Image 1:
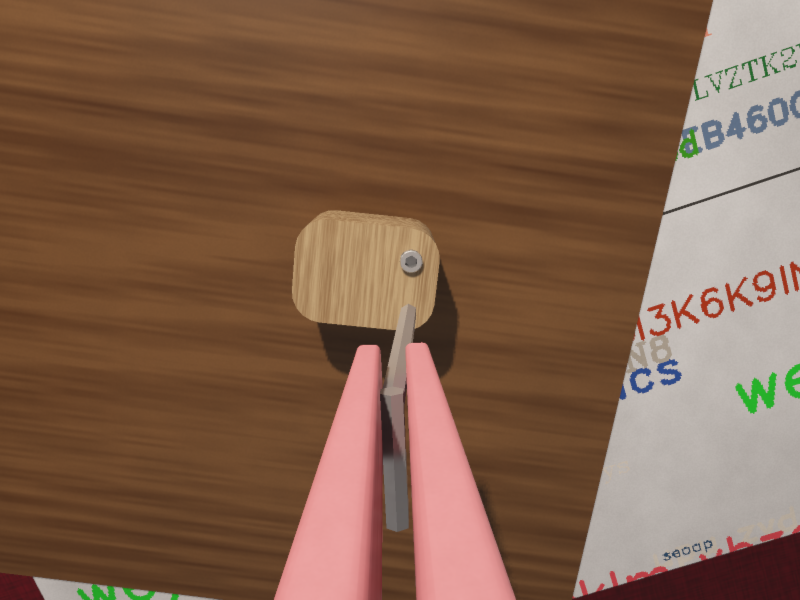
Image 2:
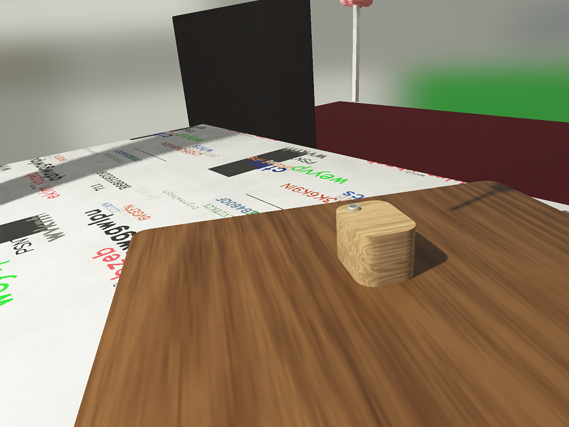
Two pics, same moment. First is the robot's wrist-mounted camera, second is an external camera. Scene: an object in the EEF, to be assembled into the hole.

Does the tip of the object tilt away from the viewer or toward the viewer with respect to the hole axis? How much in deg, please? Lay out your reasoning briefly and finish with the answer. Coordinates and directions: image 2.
If it were straight, the object would be seen about 81° from end-on
It's seen about 78° from end-on
Its tail end leans 81 - 78 = 3° toward the viewer, so its tip points away from the viewer
Answer: Away, 3°

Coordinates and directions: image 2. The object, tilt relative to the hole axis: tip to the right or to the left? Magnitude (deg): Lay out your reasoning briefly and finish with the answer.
Tip at (355, 101)
50 mm back along its center line: (356, 14)
If it were straight, that would be at (354, 14)
The difference has a component of 2.1 px to the right
At about 1.75 px/mm, that's 2.1 / 1.75 = 1.2 mm
Its tail end leans asin(1.2 / 50) = 1° that way, so its tip points to the left
Answer: Left, 1°

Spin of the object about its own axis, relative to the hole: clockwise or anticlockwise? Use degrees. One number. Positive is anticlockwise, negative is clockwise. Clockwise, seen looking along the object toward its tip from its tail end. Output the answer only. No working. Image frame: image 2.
8

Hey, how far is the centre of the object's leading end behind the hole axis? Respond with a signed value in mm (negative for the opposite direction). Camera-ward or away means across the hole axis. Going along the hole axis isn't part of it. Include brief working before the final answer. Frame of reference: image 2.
Tip at (355, 101), hole at (353, 205)
Gap along the axis ≈ 71.8 mm
Pushed straight in, it lands at (356, 206)
Its miss has a component of 0.8 px toward the viewer
Scale that way ≈ 0.54 px/mm
Offset = 0.8 / 0.54 = 1.5 mm
Answer: -1.5

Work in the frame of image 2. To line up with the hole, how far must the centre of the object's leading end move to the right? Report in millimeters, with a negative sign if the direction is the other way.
-2.1
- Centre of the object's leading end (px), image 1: (408, 311)
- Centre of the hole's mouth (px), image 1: (411, 262)
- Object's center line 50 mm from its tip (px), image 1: (398, 370)
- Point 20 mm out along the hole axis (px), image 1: (412, 272)
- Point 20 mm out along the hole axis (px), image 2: (352, 178)
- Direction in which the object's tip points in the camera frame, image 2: [0.06, 0.90, 0.44]
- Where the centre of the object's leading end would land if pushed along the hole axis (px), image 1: (405, 265)

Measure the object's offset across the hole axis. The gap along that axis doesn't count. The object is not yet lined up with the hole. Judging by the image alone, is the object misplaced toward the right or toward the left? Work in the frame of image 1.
Toward the left

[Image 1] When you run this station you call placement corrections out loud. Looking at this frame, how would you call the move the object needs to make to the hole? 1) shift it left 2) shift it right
2
